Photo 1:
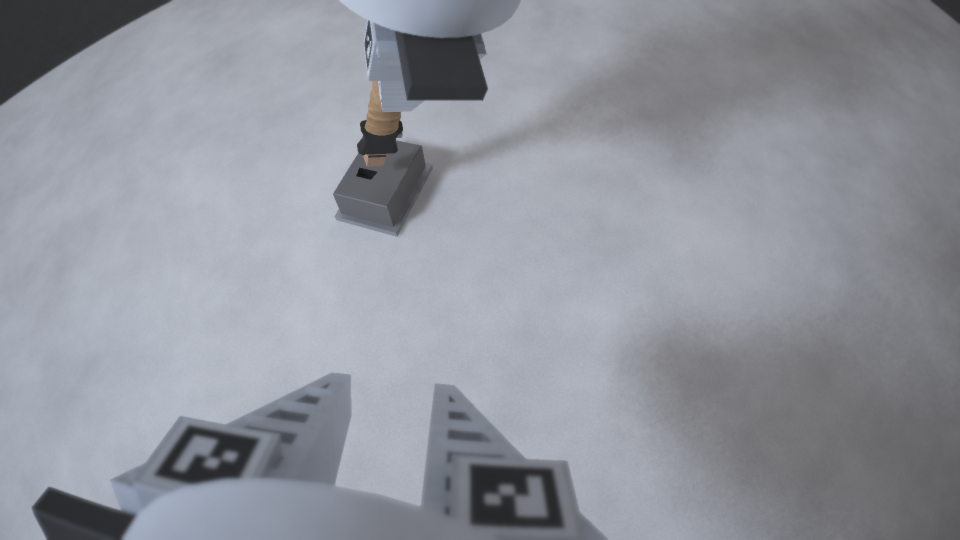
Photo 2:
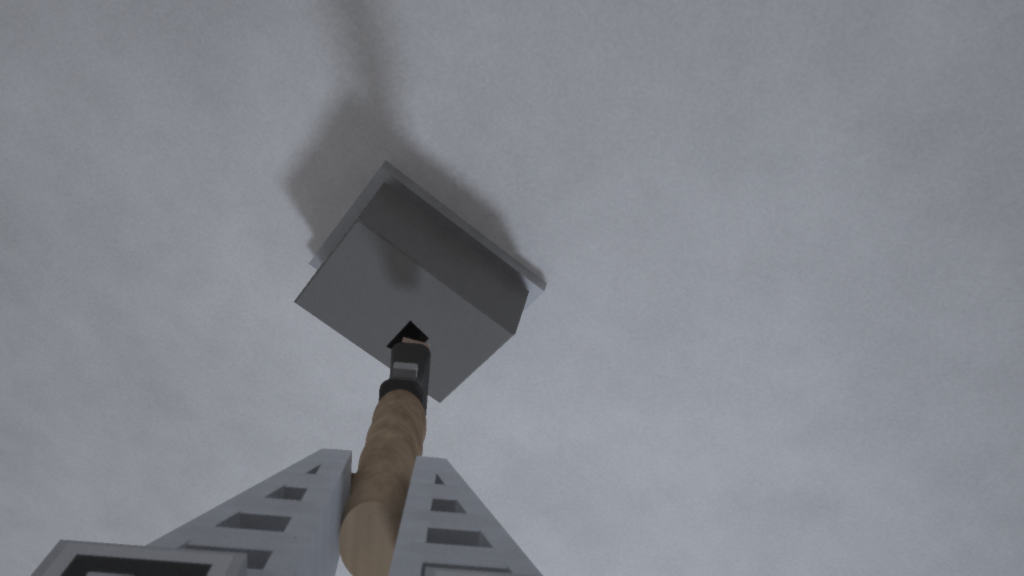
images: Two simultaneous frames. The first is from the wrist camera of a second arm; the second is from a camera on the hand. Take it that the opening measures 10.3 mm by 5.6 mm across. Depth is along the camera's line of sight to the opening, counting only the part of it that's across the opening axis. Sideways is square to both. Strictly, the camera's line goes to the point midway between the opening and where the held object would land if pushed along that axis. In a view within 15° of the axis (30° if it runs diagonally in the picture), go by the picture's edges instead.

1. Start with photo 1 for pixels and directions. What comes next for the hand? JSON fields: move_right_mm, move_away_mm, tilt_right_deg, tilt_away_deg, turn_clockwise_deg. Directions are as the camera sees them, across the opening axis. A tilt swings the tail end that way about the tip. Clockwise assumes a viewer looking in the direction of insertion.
{"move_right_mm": -5.5, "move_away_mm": 5.9, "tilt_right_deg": -15, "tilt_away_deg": 13, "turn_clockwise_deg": 33}
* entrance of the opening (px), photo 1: (366, 173)
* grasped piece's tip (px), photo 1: (374, 162)
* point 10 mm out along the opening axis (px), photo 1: (361, 159)
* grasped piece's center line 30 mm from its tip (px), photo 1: (382, 122)
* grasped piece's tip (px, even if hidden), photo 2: (415, 359)
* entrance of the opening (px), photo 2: (408, 341)
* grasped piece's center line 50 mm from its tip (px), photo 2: (379, 508)
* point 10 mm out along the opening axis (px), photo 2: (393, 370)
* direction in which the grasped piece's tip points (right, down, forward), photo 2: [-0.02, -0.34, 0.94]
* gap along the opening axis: 12.0 mm
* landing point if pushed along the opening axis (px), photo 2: (432, 324)
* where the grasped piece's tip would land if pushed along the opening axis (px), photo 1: (379, 178)
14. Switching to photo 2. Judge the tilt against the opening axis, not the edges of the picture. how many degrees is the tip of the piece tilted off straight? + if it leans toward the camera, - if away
-19°
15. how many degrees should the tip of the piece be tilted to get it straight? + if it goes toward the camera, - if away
+19°
